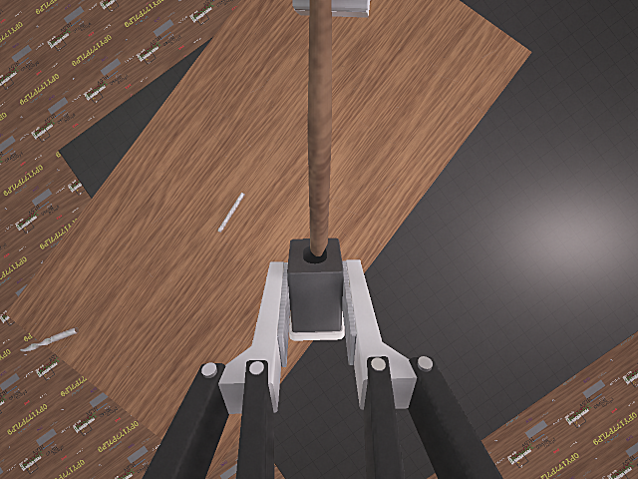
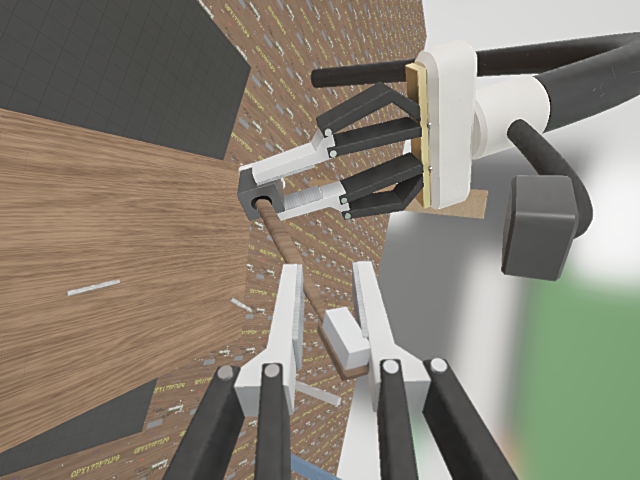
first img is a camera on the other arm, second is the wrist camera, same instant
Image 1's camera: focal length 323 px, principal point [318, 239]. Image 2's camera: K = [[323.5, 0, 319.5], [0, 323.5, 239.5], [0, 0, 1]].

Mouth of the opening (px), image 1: [314, 254]
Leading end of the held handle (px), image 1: [319, 251]
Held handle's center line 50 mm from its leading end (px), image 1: [319, 156]
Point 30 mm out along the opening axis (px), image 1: [313, 194]
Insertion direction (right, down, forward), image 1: [0.01, 0.85, 0.53]
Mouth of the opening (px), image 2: [261, 203]
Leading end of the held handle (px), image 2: [261, 201]
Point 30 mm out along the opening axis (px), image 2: [261, 227]
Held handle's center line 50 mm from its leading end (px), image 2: [281, 237]
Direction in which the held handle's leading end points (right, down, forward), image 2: [-0.37, -0.51, 0.77]
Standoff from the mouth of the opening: 1.7 mm
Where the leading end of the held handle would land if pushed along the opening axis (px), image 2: [261, 200]
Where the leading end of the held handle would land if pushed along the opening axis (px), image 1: [319, 254]
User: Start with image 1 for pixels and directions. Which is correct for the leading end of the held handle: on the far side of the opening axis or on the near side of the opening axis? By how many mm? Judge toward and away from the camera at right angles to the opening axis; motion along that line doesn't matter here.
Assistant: Near side, 0.5 mm
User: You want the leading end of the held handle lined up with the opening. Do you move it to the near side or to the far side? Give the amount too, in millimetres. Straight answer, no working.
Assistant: Far side, 0.5 mm
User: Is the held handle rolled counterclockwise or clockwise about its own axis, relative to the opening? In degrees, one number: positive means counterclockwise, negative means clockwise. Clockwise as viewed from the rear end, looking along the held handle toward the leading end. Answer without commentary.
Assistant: -23
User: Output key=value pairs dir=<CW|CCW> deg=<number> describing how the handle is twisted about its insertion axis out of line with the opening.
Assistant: dir=CW deg=23
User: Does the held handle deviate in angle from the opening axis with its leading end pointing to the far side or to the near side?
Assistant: Far side
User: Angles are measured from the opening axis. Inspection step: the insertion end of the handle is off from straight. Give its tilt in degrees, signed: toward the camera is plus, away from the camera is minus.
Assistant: -15°
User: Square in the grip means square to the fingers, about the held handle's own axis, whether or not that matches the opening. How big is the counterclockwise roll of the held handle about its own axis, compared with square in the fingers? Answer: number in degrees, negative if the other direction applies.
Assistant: -11
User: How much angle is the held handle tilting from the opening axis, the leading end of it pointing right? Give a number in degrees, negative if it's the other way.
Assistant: -1
